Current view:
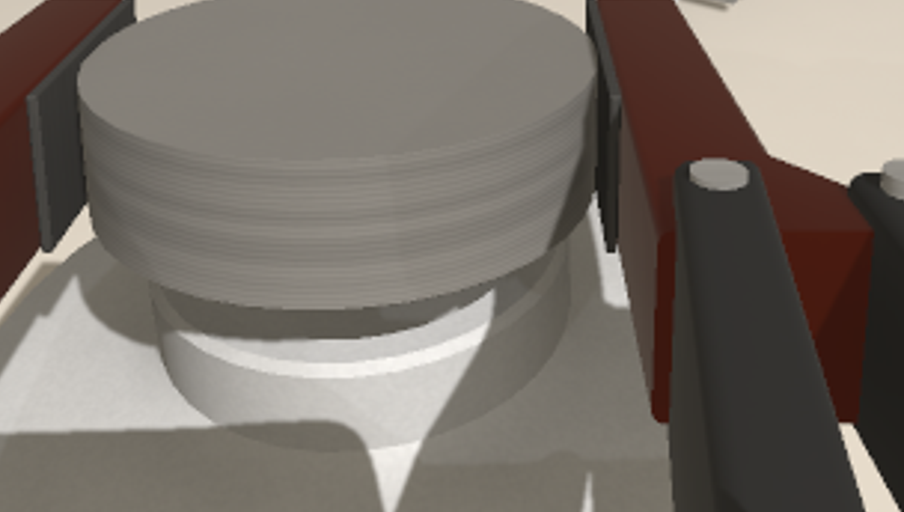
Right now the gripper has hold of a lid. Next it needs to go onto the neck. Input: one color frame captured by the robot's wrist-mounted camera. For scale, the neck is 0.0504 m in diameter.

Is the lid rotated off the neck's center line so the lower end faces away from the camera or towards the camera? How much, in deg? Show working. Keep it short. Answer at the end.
If it were straight, the lid would be seen about 58° from end-on
It's seen about 65° from end-on
Its top leans 65 - 58 = 7° away from the camera, so its lower end points towards the camera
=> Towards, 7°
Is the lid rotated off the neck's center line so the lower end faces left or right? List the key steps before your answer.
Lower end at (348, 177)
10 mm back along its center line: (345, 95)
If it were straight, that would be at (341, 100)
The difference has a component of 4.8 px right
At about 9.06 px/mm, that's 4.8 / 9.06 = 0.5 mm
Its top leans asin(0.5 / 10) = 3° that way, so its lower end points left
=> Left
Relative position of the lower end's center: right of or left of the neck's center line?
Left
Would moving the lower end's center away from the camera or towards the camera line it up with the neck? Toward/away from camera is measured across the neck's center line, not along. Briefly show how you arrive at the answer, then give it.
Lower end at (348, 177), neck at (360, 224)
Gap along the axis ≈ 9.8 mm
Pushed straight on, it lands at (354, 249)
Its miss has a component of 24.7 px towards the camera
Scale that way ≈ 4.95 px/mm
Offset = 24.7 / 4.95 = 5.0 mm
=> Away
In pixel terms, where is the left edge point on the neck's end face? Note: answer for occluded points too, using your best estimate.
(156, 249)
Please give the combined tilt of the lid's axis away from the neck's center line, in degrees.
7°
